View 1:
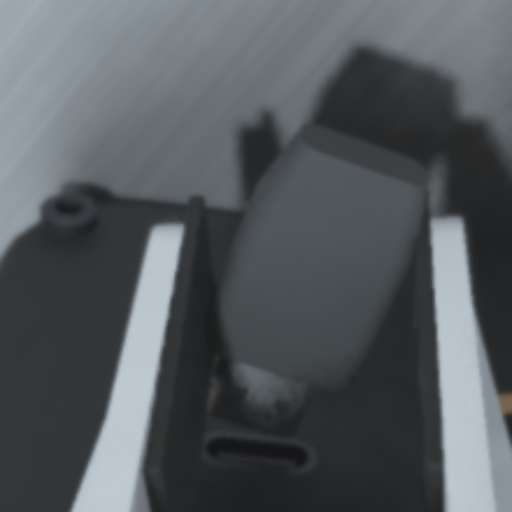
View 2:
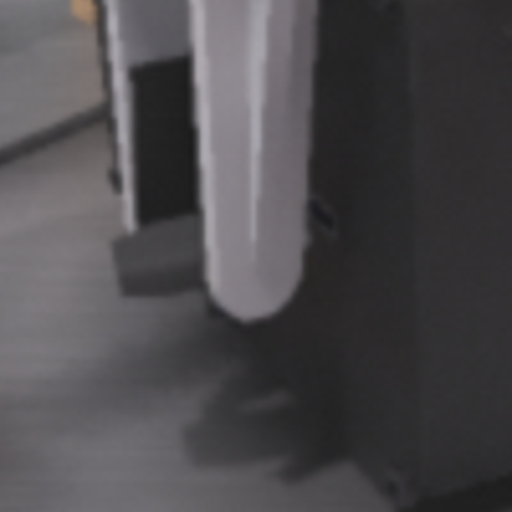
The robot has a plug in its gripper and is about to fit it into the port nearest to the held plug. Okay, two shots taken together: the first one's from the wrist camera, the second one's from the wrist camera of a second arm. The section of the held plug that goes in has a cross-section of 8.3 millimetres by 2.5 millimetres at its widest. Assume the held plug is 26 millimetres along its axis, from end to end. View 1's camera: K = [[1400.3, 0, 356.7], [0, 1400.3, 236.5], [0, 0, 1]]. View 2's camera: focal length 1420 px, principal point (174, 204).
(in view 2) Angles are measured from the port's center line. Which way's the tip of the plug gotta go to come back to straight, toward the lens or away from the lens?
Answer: Away

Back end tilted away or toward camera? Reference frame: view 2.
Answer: away

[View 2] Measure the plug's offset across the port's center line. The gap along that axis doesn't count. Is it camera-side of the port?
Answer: Yes.

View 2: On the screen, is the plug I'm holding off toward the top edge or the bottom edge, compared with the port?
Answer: bottom
